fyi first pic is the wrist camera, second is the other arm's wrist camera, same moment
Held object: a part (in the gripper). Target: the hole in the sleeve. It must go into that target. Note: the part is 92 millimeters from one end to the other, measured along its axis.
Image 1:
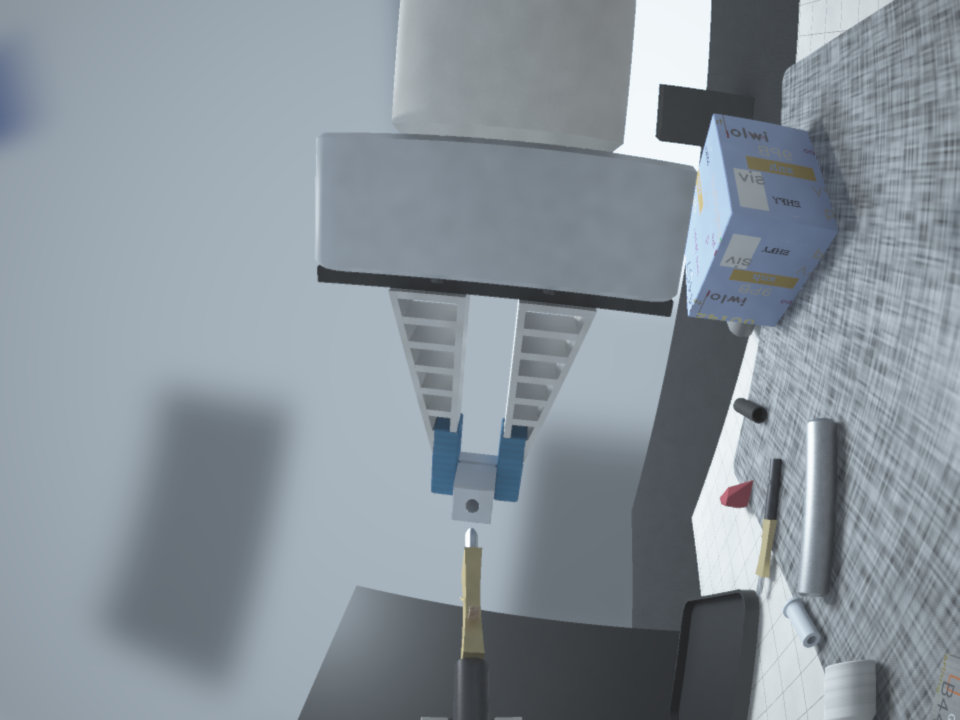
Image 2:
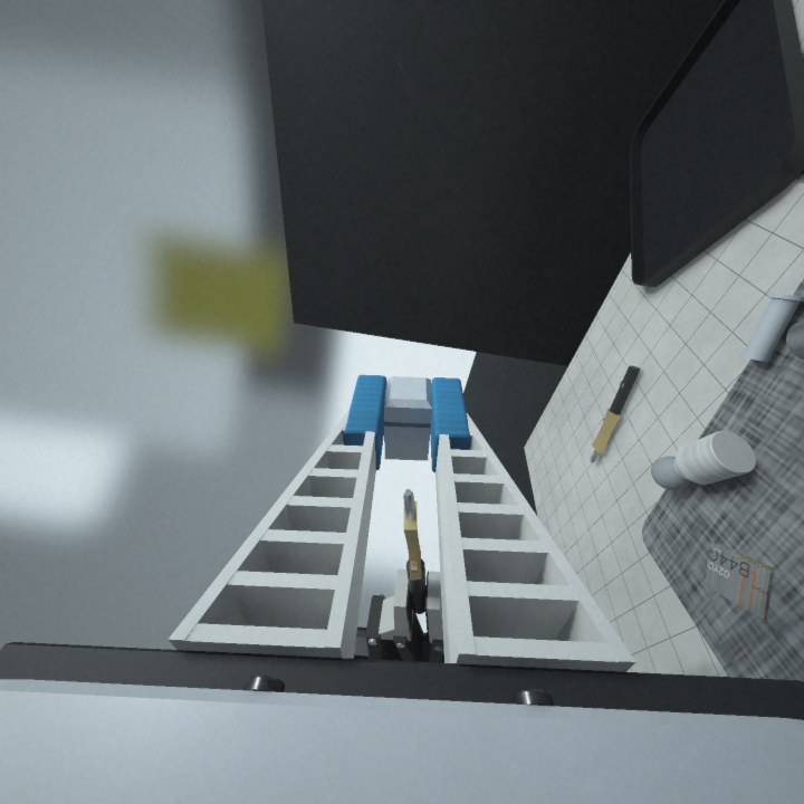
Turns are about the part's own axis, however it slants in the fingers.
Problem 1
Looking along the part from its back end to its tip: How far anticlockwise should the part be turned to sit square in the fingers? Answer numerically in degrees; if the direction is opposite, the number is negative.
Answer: +5
